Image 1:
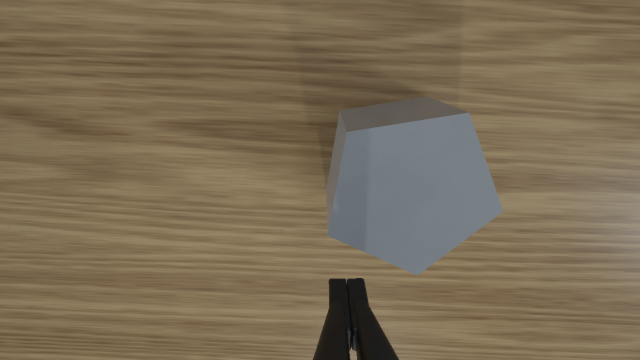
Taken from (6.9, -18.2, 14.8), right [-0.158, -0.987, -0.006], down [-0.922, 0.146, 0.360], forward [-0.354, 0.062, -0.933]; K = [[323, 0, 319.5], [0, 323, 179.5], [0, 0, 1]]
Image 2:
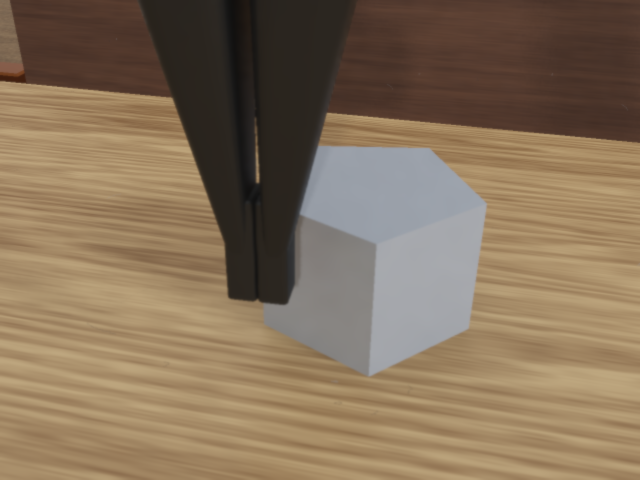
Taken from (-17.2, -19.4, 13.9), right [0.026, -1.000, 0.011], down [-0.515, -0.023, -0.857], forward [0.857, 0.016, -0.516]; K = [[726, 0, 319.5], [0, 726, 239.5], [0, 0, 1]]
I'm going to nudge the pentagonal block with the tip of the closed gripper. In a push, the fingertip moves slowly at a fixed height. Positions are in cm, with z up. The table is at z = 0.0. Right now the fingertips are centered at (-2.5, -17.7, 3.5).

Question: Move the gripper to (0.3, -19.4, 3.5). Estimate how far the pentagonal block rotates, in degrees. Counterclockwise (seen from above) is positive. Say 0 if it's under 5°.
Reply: 0

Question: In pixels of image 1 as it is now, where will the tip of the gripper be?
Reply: (380, 225)

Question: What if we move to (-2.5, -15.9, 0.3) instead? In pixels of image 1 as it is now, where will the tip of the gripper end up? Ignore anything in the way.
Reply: (307, 251)
